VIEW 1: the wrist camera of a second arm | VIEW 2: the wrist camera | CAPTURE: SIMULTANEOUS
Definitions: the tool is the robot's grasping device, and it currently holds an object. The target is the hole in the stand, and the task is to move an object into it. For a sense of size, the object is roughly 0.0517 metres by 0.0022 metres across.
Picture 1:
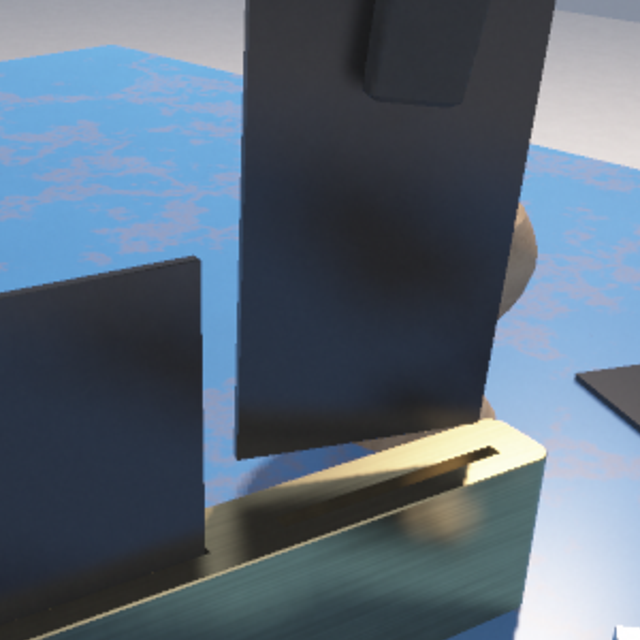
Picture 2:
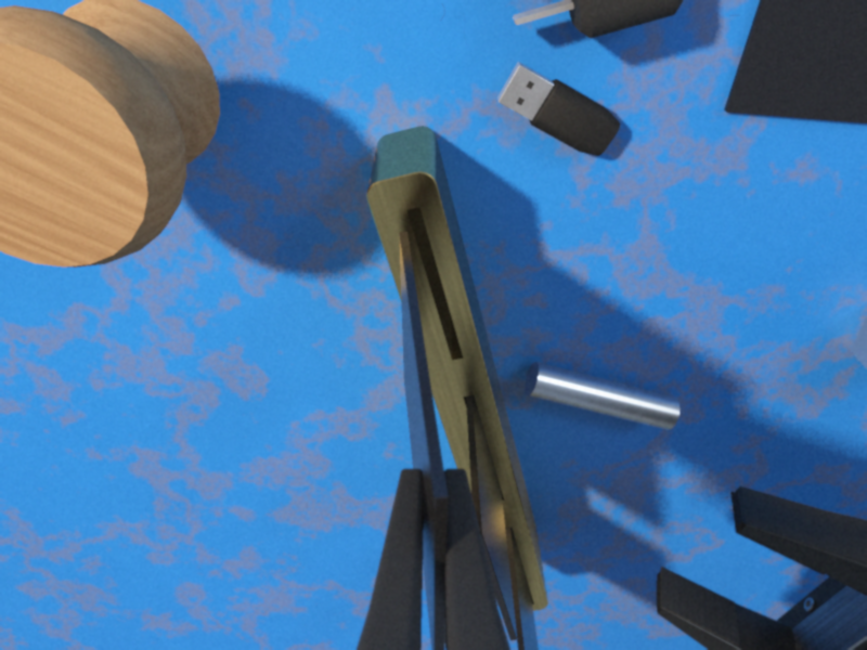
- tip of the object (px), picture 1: (359, 438)
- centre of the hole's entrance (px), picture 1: (394, 483)
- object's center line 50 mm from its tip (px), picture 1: (384, 204)
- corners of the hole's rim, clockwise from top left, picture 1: (274, 517), (490, 445), (502, 452), (285, 527)
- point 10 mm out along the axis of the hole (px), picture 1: (398, 439)
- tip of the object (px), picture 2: (405, 311)
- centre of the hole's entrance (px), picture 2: (437, 289)
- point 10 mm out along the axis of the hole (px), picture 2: (437, 308)
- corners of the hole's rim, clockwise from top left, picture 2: (406, 210), (419, 206), (463, 358), (452, 360)
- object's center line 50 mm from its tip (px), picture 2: (420, 432)
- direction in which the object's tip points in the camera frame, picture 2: [-0.10, -0.57, 0.82]
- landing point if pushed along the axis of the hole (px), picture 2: (406, 301)
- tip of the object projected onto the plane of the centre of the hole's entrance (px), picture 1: (358, 463)
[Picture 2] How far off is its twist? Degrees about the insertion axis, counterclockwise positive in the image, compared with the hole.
-14
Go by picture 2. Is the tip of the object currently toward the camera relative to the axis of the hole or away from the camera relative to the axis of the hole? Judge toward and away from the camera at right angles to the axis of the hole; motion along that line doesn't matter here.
away
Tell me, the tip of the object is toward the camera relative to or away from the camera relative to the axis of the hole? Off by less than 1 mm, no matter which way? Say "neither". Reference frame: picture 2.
away
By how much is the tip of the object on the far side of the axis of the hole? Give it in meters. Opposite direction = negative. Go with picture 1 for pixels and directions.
+0.0067
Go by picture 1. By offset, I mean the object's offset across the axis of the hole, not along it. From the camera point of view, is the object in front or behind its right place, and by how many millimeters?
Behind, 6.7 mm
